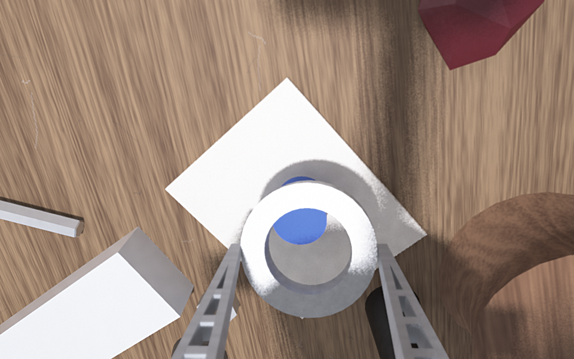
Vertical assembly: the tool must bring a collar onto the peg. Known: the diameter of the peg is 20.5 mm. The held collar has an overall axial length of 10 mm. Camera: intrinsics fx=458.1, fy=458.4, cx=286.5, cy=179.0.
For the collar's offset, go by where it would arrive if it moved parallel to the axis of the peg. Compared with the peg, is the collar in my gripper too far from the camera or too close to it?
It's too far from the camera.

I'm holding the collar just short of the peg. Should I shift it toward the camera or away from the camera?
I should shift it toward the camera.

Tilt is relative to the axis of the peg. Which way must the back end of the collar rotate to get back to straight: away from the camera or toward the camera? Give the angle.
Away from the camera, 17°

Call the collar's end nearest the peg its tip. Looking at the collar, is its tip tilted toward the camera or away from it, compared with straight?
away

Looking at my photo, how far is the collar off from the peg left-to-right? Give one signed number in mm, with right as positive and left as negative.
+5 mm

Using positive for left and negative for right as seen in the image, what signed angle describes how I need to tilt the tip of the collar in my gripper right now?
4°

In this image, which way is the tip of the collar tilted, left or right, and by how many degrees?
Right, 4 degrees

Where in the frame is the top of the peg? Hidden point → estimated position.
[299, 221]

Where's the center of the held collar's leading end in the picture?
[309, 244]

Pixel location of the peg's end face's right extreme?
[326, 223]

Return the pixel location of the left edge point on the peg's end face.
[272, 218]

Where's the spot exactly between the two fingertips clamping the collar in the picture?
[308, 248]

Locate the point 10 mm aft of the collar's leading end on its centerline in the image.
[307, 251]

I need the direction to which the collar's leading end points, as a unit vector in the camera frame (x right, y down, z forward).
[0.12, -0.10, 0.99]

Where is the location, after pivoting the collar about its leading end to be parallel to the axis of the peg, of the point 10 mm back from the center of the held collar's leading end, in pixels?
[308, 259]

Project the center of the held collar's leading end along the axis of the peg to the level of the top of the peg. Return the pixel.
[310, 234]

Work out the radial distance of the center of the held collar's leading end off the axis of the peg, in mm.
7 mm
